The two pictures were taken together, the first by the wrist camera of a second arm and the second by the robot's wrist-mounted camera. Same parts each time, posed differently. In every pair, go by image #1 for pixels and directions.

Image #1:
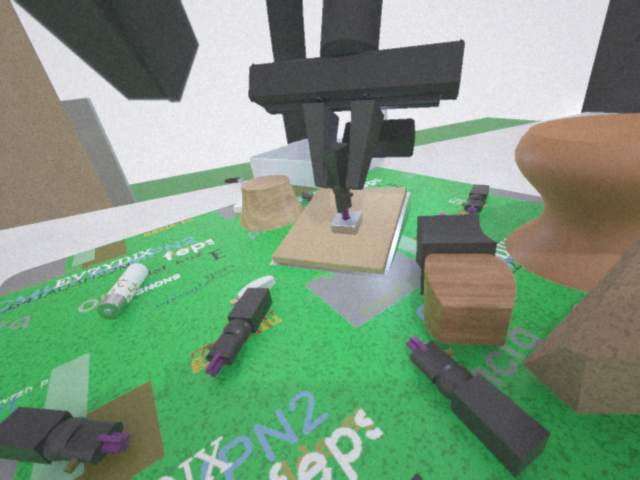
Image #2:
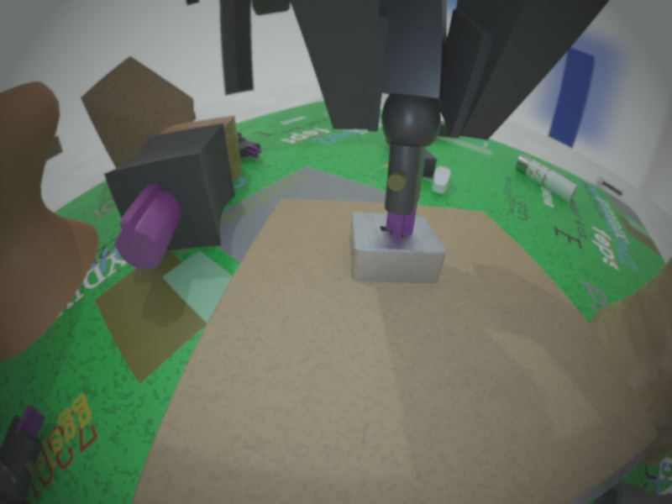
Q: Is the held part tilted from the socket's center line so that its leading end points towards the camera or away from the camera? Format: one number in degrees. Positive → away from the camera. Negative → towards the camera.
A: -1
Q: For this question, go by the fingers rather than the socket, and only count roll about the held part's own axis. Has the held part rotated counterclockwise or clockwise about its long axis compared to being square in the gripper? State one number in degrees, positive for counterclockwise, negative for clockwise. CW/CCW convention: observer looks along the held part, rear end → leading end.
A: -23
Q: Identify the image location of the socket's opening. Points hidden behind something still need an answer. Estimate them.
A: [346, 217]
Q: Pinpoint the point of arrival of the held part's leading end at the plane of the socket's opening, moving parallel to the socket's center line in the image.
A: [345, 216]

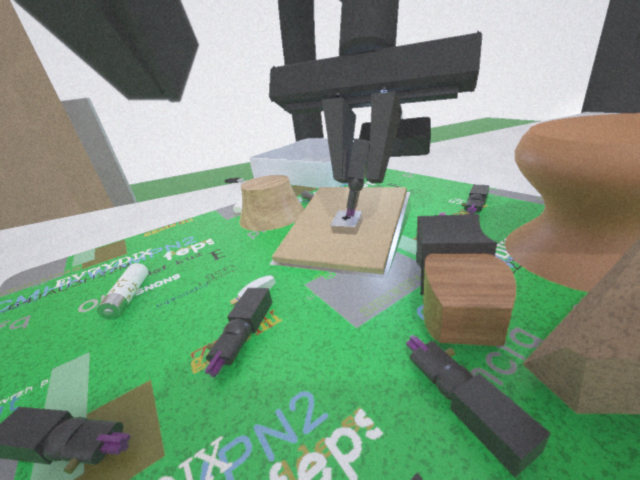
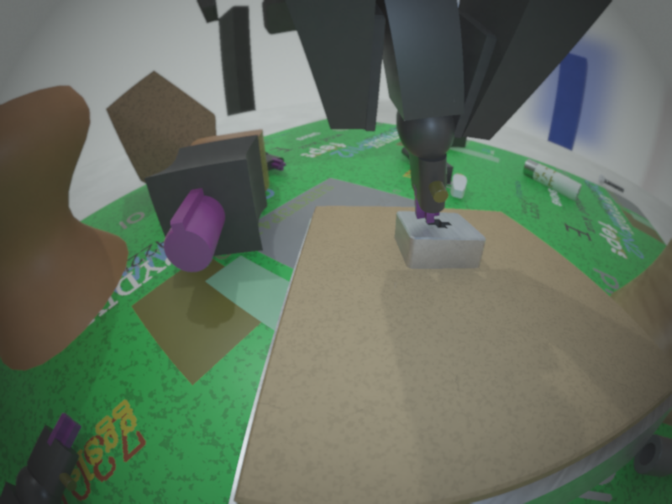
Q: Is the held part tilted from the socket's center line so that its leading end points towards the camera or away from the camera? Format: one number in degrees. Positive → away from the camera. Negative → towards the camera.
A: -17
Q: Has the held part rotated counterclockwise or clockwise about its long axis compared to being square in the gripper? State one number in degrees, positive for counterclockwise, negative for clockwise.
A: 2
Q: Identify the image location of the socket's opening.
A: [346, 217]
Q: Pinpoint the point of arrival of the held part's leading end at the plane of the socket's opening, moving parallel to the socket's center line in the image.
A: [350, 218]

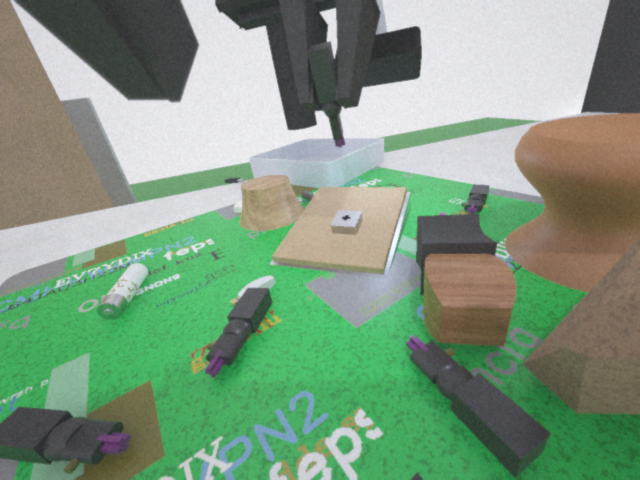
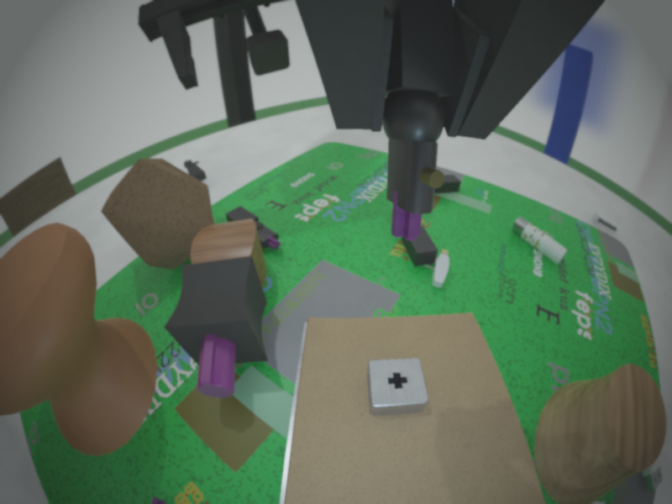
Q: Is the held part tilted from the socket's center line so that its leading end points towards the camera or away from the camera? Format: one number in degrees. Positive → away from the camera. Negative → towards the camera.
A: 5
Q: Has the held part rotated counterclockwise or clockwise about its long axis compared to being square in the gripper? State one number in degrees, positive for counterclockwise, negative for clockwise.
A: 13
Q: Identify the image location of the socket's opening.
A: [346, 217]
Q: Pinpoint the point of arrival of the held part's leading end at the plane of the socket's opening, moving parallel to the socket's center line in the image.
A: [353, 218]

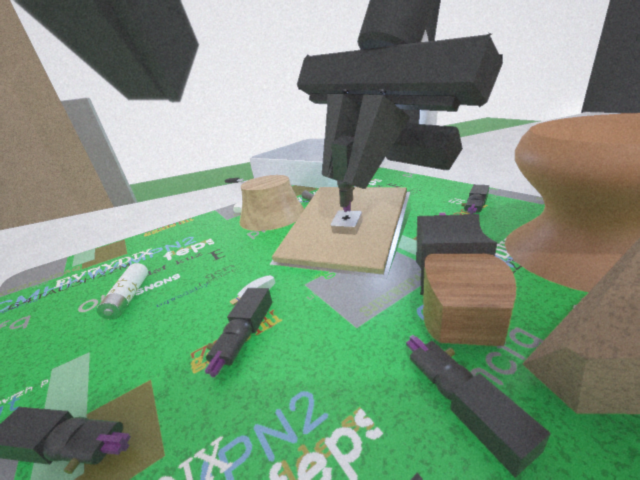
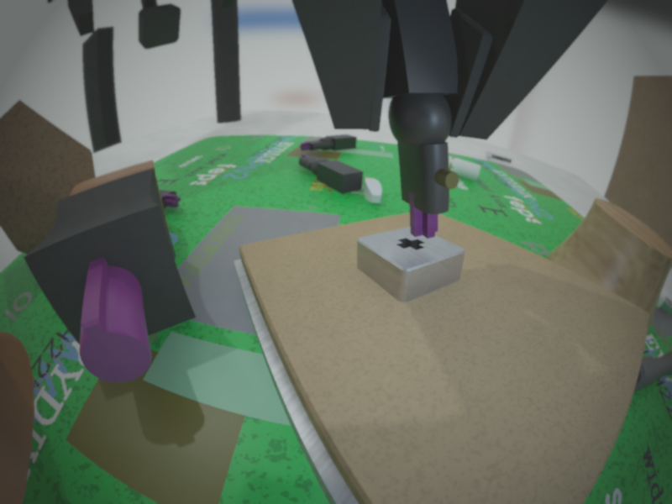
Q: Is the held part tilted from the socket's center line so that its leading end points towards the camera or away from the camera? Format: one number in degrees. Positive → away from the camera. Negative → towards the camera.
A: 3
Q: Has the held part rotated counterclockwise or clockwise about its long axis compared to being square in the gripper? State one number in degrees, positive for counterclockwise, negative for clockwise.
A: 15
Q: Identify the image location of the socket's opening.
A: [346, 217]
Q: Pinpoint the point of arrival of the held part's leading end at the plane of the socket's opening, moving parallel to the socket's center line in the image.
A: [347, 214]

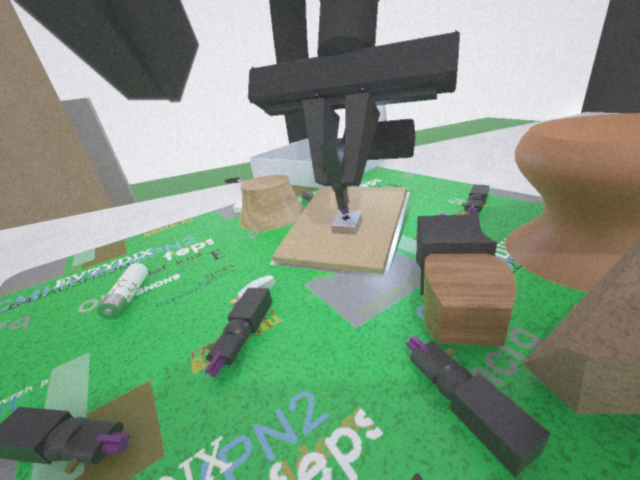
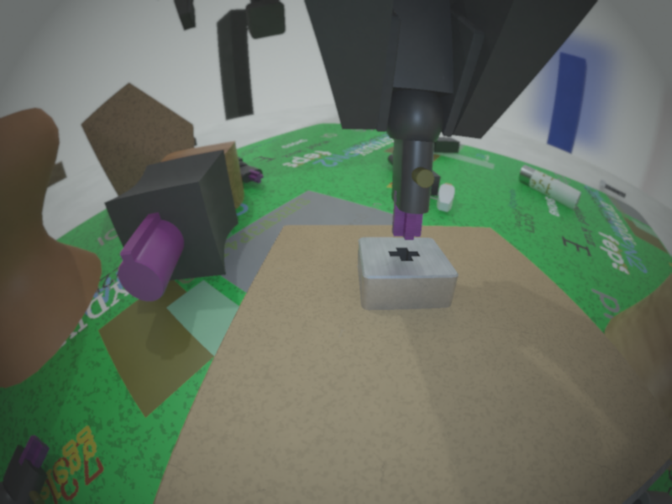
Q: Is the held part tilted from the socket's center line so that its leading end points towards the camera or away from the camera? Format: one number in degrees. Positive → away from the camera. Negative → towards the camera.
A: 0
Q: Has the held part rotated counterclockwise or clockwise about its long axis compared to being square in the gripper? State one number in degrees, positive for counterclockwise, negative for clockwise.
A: 0
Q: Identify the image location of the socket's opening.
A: [346, 217]
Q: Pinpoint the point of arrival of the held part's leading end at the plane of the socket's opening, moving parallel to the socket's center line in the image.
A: [346, 217]
